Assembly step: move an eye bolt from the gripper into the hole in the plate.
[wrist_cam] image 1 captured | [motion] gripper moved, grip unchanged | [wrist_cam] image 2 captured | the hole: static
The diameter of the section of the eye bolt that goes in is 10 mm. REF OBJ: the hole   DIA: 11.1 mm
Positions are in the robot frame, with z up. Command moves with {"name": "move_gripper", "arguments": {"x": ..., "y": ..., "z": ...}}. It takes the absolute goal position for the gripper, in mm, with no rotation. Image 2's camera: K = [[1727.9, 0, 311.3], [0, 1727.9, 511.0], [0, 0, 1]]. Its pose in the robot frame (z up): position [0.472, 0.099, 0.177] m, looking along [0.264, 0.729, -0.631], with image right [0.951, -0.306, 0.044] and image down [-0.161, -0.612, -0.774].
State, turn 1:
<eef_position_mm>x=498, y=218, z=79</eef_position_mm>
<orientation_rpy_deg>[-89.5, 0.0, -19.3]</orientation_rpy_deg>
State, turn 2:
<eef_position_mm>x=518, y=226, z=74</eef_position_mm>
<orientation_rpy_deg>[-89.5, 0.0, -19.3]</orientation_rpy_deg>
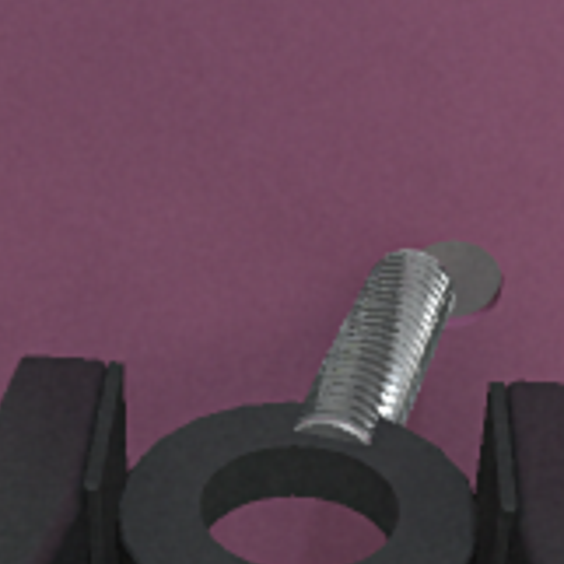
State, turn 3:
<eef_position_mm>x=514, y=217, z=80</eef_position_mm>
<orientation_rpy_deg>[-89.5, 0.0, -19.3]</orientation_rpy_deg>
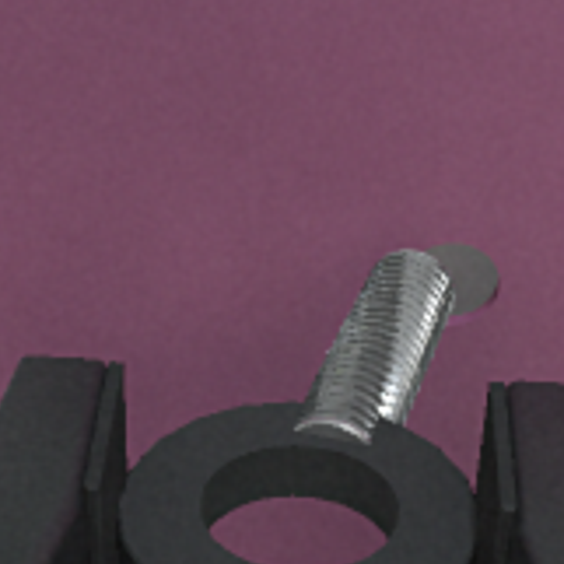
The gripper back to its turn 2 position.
{"name": "move_gripper", "arguments": {"x": 518, "y": 226, "z": 74}}
